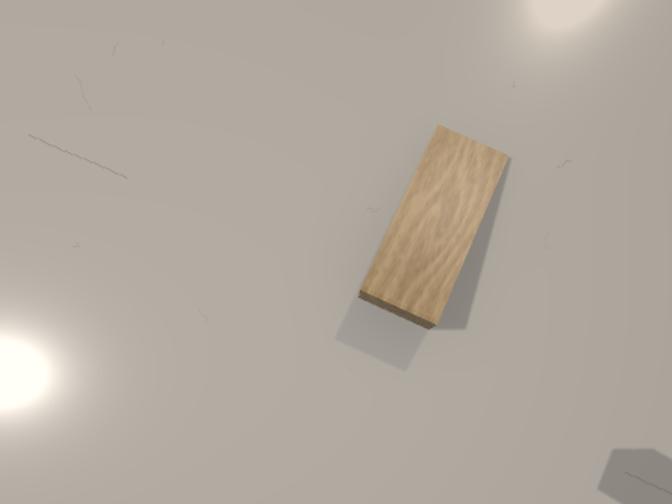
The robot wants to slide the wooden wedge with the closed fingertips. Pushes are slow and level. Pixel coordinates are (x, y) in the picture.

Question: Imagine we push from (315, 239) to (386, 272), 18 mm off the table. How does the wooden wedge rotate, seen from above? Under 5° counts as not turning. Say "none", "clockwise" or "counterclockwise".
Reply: counterclockwise
